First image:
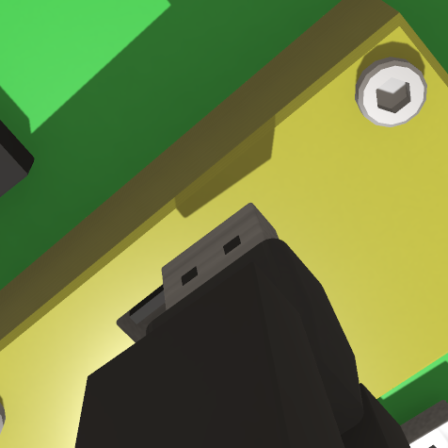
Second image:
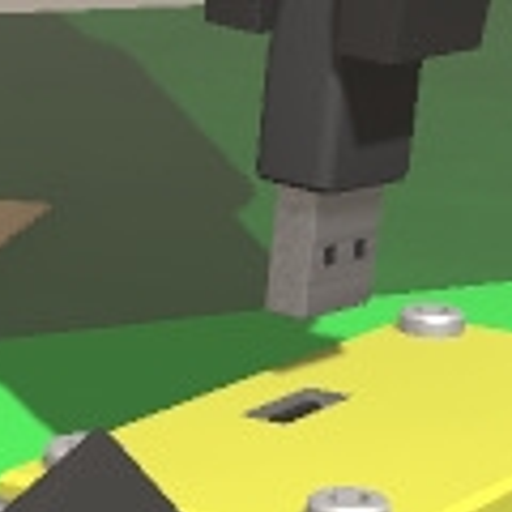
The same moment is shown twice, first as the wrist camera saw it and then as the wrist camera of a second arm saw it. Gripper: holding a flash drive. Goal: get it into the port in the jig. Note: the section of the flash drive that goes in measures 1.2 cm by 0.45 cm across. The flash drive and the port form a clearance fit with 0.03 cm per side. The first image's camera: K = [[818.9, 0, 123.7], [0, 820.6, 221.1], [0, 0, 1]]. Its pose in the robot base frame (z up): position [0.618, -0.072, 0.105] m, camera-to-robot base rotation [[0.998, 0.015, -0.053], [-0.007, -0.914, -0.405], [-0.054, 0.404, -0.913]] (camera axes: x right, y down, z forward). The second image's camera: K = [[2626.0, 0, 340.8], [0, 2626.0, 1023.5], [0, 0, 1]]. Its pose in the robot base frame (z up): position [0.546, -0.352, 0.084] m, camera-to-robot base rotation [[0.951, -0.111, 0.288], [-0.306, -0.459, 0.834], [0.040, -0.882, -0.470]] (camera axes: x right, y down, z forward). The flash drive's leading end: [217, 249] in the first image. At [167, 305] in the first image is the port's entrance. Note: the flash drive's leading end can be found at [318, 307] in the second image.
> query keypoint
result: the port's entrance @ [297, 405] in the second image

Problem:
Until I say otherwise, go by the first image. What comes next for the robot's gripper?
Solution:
Swing the flash drive's back end 4 deg left and 2 deg towards the camera, pivoting on its tip. Turn it 3 deg counterclockwise, as seen from its back end. Move the flash drive 5.8 mm left and 10.3 mm away from the camera. Then push it straight in.

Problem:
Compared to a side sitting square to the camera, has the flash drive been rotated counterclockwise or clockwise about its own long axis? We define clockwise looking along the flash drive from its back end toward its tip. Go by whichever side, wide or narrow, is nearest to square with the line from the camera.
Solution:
counterclockwise
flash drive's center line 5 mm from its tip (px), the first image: [223, 272]
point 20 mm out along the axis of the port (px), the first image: [166, 410]
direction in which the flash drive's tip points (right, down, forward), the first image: [-0.02, -0.43, 0.90]
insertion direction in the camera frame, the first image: [0.05, -0.40, 0.91]
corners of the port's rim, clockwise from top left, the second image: [237, 415], [307, 387], [354, 395], [286, 424]
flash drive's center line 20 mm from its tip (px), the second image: [342, 89]
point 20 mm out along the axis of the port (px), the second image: [304, 183]
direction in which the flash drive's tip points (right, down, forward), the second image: [-0.12, 0.87, 0.47]
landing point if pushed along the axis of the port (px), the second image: [315, 374]
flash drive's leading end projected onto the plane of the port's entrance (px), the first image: [214, 224]
